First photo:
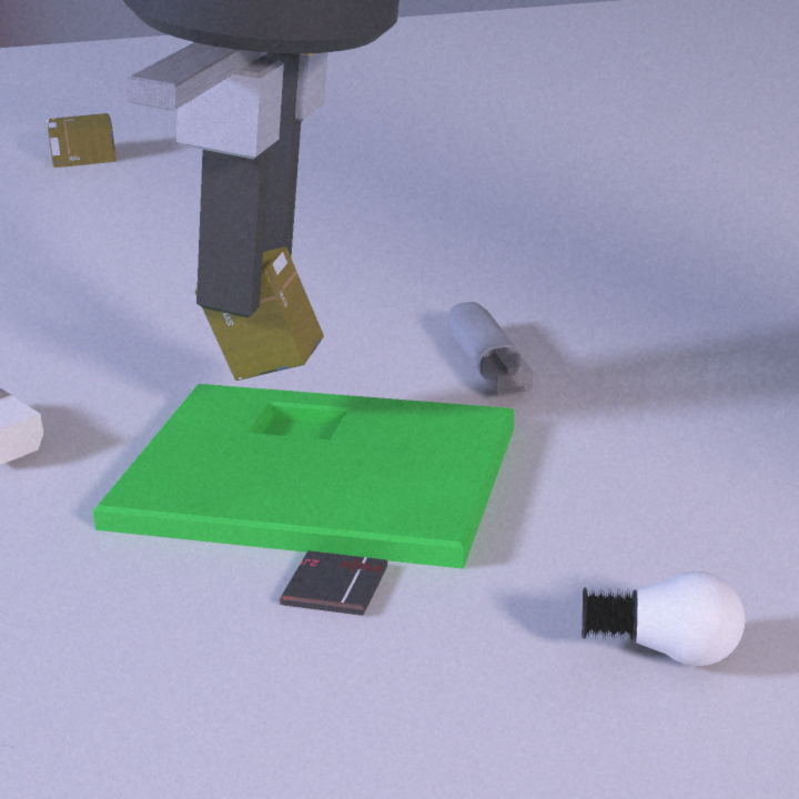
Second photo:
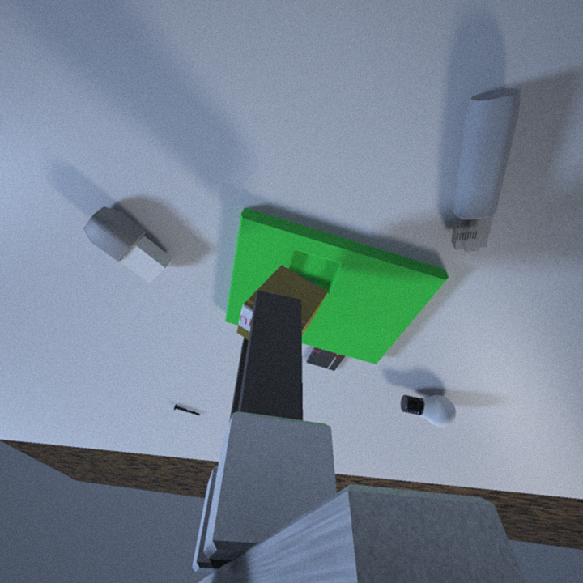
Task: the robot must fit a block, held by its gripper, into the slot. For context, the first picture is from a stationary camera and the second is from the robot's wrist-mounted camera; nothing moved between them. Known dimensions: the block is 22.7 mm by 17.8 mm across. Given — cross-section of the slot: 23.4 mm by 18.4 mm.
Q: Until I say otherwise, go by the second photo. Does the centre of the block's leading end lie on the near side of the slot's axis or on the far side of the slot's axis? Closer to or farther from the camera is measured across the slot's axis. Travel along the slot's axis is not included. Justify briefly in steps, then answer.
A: The second photo: leading end at (299, 291), slot at (312, 272)
The first photo: leading end at (280, 359), slot at (299, 420)
Let g be the gap along the axis, d the offset away from the second photo's camera, and s the offset to the right in the second photo
s ≈ -4.7 mm
In the second photo it looks 9.0 mm out along the axis: 0.62 g + 0.78 d + 0.02 s = 9.0
In the first photo it looks 17.7 mm out along the axis: 0.89 g - 0.45 d - 0.08 s = 17.7
Solving: g = 18.1 mm, d = -2.7 mm
So: near side
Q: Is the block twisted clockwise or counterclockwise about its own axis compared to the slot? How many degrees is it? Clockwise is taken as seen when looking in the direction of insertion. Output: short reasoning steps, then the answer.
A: Across its leading end, its midline runs from (278, 278) to (320, 303)
Matched to the slot, that would run from (278, 279) to (320, 303)
So it's rolled about 2° clockwise
So: 2° clockwise
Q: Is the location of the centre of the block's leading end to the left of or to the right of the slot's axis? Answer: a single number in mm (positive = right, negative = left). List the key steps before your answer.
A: Leading end at (299, 291), slot at (312, 272)
Gap along the axis ≈ 18.1 mm
Pushed straight in, it lands at (303, 266)
Its miss has a component of 9.7 px left
Scale that way ≈ 2.05 px/mm
Offset = 9.7 / 2.05 = 4.7 mm
So: -4.7
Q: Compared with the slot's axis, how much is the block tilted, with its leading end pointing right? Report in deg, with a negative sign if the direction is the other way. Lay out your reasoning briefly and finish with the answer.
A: Leading end at (299, 291)
10 mm back along its center line: (288, 304)
If it were straight, that would be at (295, 307)
The difference has a component of 7.7 px left
At about 2.4 px/mm, that's 7.7 / 2.4 = 3.2 mm
Its rear end leans asin(3.2 / 10) = 19° that way, so its leading end points right
So: 19
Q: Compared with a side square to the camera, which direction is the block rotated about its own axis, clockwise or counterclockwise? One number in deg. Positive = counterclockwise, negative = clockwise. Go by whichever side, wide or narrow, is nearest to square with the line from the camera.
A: 11
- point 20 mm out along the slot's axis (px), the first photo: (295, 357)
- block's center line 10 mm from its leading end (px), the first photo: (267, 329)
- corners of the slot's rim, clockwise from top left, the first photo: (271, 402), (346, 409), (329, 438), (251, 431)
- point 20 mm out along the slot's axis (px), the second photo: (308, 300)
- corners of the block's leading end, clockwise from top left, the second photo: (282, 265), (327, 291), (314, 315), (274, 291)
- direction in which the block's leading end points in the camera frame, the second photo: [0.46, -0.56, 0.69]
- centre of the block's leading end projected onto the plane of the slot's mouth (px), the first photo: (285, 415)
